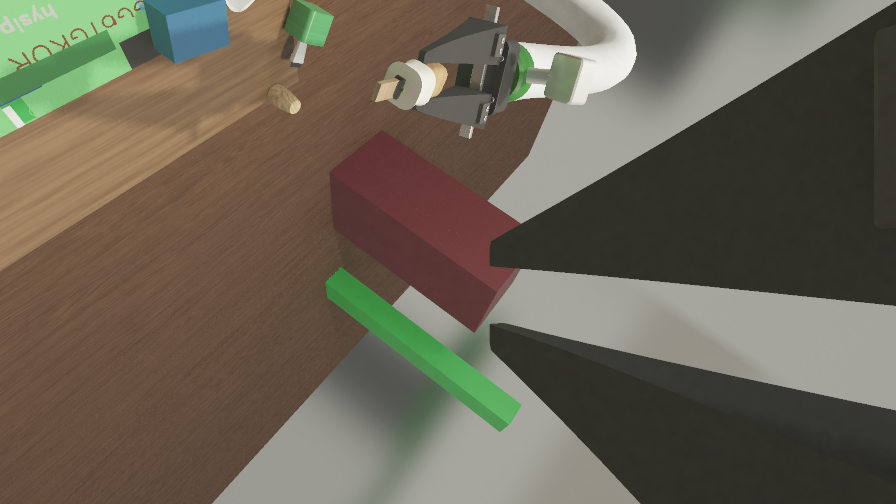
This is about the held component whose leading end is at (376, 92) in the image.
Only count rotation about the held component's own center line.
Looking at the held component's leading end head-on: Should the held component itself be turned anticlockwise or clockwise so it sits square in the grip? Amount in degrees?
anticlockwise, 16°
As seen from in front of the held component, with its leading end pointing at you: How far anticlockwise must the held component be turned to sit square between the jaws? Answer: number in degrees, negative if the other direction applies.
16
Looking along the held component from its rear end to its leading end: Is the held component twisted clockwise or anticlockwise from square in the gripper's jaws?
anticlockwise
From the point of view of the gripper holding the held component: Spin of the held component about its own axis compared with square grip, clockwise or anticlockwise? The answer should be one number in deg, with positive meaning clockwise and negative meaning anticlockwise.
-16
